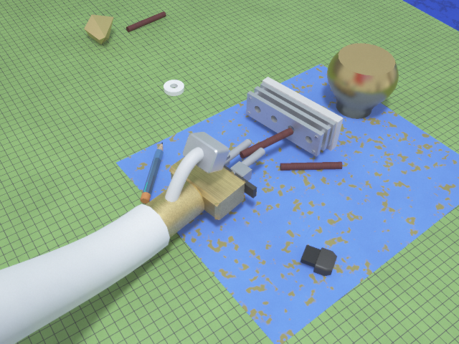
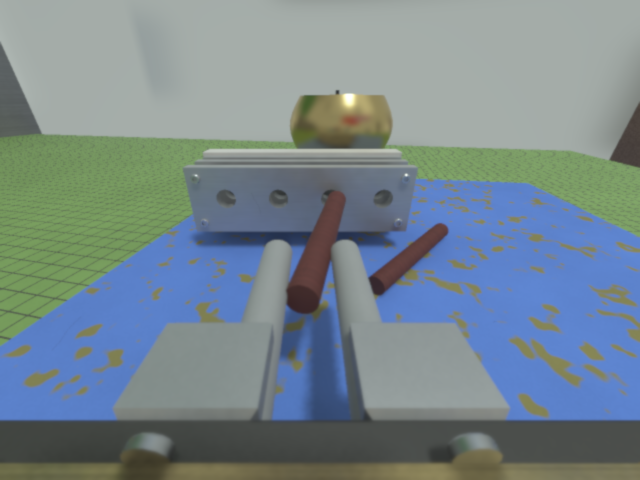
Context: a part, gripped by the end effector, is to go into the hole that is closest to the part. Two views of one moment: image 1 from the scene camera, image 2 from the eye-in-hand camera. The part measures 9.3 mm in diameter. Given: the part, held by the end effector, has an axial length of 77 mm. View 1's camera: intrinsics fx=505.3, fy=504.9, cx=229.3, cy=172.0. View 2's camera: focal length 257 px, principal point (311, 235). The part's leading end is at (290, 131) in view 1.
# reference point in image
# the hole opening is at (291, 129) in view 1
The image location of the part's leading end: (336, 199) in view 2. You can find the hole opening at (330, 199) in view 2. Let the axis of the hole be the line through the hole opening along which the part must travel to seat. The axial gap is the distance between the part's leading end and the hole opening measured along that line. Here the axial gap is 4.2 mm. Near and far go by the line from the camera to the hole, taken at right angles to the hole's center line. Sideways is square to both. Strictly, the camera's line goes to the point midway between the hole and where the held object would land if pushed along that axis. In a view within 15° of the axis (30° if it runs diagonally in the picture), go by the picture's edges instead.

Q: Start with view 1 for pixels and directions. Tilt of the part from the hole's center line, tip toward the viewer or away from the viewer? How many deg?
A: toward, 6°
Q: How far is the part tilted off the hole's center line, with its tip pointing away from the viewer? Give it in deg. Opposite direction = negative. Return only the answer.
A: -6
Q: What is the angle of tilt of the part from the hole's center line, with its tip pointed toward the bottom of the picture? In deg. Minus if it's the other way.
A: +10
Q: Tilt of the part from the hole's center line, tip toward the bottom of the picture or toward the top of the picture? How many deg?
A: down, 10°
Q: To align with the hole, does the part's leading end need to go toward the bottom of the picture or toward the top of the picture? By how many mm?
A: up, 1.8 mm
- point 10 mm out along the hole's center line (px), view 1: (286, 133)
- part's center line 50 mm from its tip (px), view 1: (259, 146)
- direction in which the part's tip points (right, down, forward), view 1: [0.81, -0.41, 0.42]
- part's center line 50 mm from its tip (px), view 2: (319, 247)
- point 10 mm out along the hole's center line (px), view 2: (332, 205)
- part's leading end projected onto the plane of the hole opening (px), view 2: (336, 196)
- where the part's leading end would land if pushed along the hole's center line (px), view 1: (292, 129)
